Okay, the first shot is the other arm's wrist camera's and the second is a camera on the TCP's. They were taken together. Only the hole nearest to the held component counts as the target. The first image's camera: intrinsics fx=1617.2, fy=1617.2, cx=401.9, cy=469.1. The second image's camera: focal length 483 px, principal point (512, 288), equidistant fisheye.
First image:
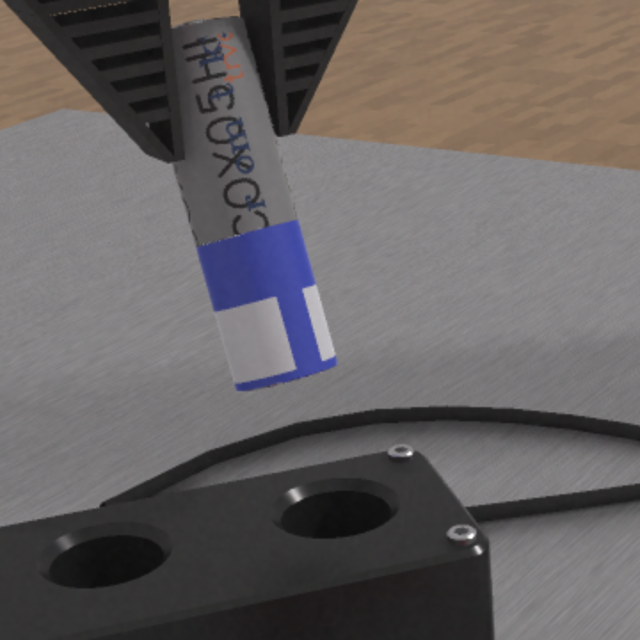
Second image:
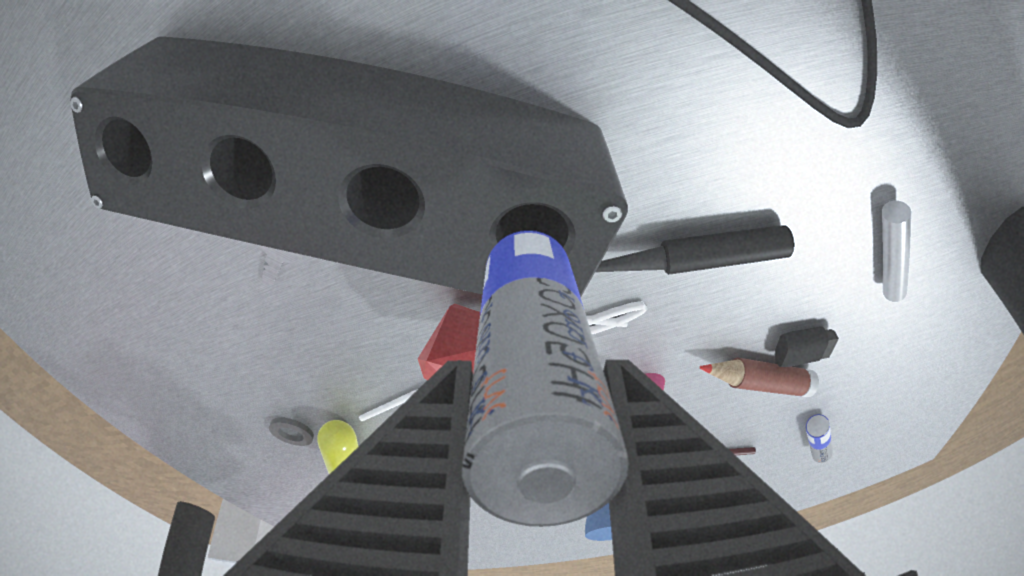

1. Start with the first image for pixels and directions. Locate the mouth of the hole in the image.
(335, 507)

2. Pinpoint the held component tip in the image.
(287, 378)

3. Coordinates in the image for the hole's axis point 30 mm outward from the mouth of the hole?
(321, 370)

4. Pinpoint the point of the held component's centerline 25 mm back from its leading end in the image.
(253, 257)

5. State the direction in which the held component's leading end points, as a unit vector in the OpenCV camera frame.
[0.26, 0.96, 0.15]

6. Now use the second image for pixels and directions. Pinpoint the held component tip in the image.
(527, 270)

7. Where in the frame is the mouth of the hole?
(532, 238)

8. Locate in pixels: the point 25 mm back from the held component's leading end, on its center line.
(532, 315)

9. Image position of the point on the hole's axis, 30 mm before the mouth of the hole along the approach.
(535, 310)

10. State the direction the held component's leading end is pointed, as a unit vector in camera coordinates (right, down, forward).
[0.00, -0.40, 0.92]

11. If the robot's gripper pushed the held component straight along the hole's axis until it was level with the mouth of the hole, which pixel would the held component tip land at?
(525, 211)

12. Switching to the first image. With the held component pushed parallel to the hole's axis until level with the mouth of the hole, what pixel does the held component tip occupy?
(300, 493)

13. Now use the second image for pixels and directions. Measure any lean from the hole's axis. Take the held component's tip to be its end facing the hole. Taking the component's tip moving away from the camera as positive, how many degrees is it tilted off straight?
20°

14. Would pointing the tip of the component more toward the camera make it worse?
No

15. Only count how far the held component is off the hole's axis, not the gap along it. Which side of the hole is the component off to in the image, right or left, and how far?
Left, 1.6 mm

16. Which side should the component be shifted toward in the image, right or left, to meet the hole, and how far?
Right, 1.6 mm

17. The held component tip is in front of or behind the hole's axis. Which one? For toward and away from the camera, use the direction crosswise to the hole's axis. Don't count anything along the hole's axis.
In front

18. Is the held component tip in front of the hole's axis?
Yes

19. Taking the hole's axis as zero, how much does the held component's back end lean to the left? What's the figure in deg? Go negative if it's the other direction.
-1

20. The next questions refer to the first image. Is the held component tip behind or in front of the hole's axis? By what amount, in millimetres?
7.8 mm behind
